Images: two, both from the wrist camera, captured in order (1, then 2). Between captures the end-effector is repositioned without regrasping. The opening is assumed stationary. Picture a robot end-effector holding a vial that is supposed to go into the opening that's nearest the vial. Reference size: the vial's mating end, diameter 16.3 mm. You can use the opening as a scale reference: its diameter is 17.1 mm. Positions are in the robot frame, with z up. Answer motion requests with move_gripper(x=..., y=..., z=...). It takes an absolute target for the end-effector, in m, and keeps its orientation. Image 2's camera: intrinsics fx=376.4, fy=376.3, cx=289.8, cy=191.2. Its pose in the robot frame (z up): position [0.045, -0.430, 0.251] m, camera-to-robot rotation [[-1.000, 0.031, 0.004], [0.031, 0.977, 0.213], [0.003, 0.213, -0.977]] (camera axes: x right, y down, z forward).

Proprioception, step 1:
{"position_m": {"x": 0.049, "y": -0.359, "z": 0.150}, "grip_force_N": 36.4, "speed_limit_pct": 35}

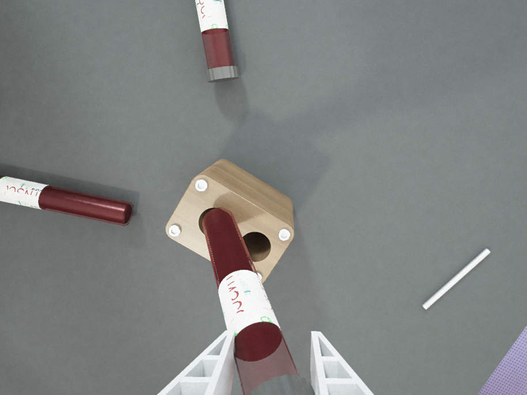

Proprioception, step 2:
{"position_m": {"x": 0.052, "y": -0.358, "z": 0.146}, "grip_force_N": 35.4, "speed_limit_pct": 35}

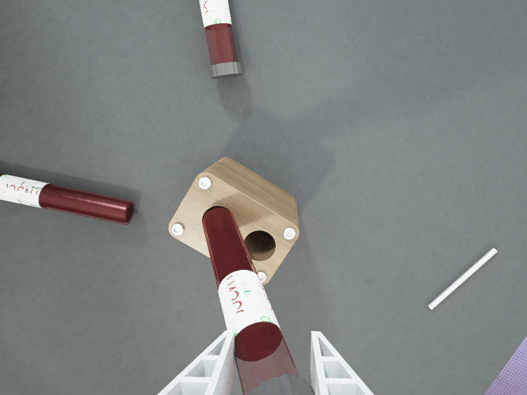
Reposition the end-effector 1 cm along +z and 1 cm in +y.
move_gripper(x=0.052, y=-0.348, z=0.156)
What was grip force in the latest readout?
35.4 N
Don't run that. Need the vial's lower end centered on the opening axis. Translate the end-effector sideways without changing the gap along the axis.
move_gripper(x=0.053, y=-0.357, z=0.146)
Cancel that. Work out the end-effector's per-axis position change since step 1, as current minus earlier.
{"x": 0.003, "y": 0.001, "z": -0.004}
